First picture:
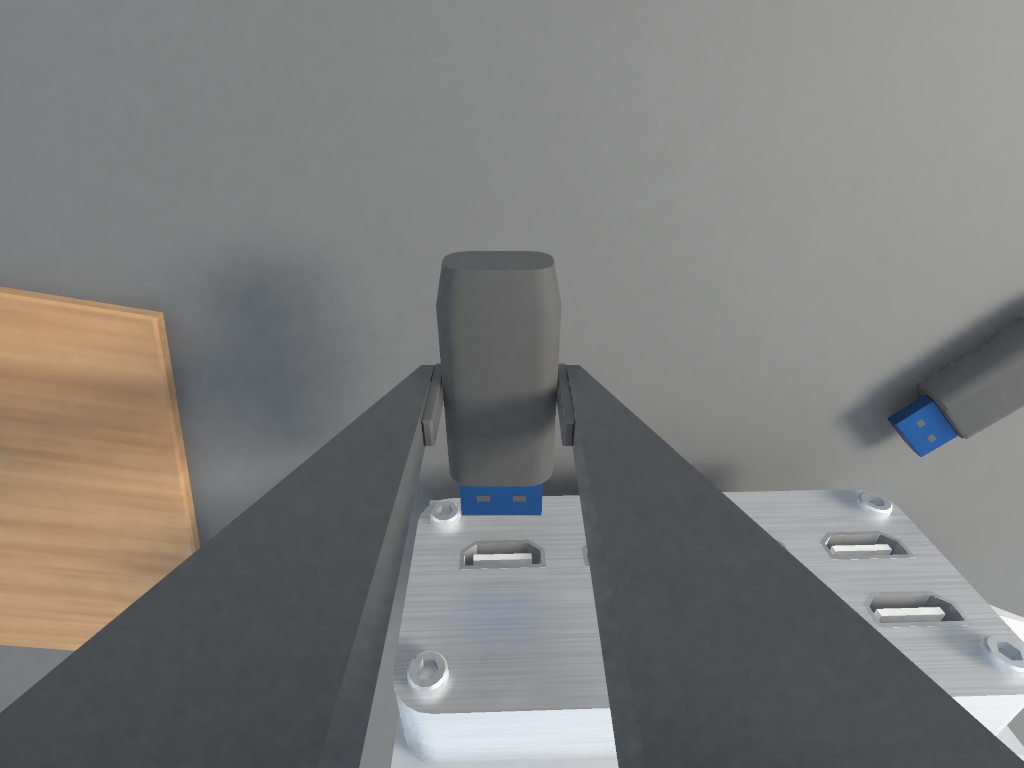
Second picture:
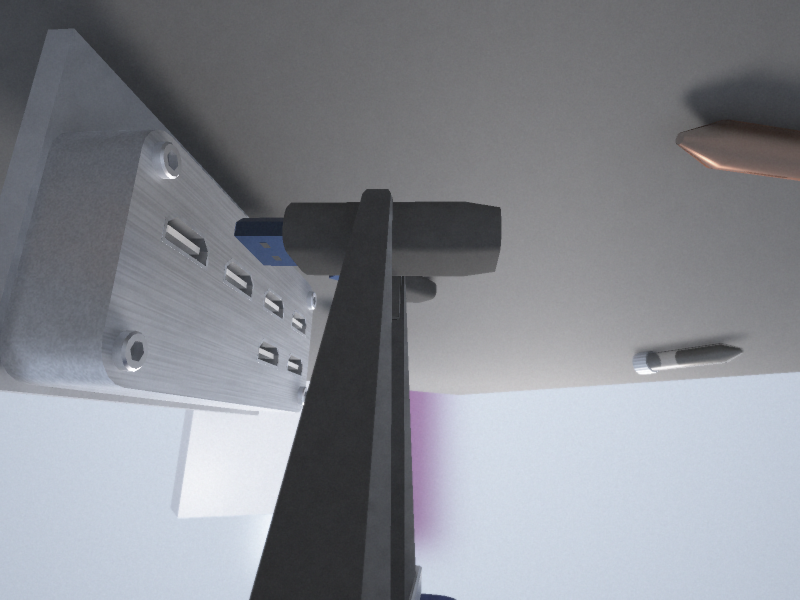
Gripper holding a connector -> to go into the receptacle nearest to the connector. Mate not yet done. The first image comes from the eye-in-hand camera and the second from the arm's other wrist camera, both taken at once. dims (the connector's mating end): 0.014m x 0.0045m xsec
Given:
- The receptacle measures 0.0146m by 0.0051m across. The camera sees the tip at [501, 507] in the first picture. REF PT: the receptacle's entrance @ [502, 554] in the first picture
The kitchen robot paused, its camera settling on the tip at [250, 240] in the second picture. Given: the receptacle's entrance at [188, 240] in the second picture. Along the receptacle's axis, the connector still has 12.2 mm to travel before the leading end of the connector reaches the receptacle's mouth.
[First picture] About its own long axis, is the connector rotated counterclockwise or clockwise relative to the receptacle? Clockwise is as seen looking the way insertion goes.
Clockwise

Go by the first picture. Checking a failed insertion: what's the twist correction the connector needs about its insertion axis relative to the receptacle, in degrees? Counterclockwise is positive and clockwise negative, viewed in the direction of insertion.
1.8°

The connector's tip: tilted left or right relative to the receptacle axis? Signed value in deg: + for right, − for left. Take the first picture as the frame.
0.0

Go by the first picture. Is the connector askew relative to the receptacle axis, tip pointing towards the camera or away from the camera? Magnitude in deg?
0.0°
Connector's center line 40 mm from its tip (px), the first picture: [498, 297]
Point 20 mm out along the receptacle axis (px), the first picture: [501, 474]
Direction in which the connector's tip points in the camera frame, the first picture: [0.00, 0.85, 0.52]
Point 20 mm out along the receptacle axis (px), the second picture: [291, 240]
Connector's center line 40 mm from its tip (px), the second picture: [467, 241]
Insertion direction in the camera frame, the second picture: [-0.99, -0.01, 0.11]
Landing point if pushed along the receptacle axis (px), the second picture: [188, 240]
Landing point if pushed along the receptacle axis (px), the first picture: [502, 553]
